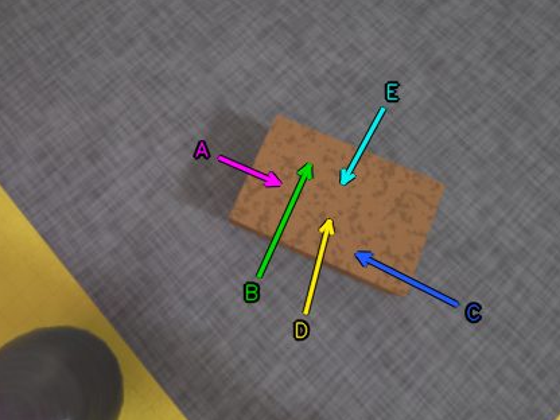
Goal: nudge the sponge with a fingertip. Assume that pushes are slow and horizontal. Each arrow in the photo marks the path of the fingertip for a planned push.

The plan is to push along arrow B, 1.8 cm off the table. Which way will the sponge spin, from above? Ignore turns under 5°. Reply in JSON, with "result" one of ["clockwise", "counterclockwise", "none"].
{"result": "clockwise"}
